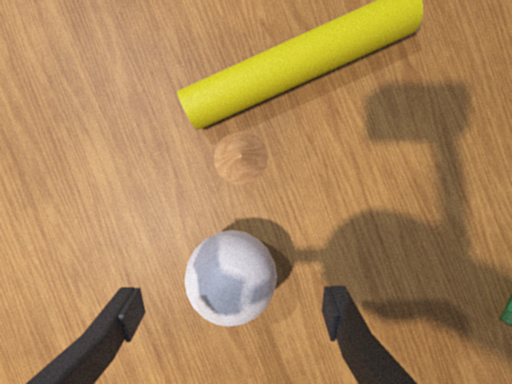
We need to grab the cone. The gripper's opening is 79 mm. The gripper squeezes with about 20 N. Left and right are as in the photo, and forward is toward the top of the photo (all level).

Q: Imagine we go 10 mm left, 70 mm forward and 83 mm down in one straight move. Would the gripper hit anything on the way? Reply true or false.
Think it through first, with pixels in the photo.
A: Path of the gripper's tip: [232, 298] to [230, 159]
Height above the table: 96 mm to 13 mm
Nothing is in the way.
Answer: false
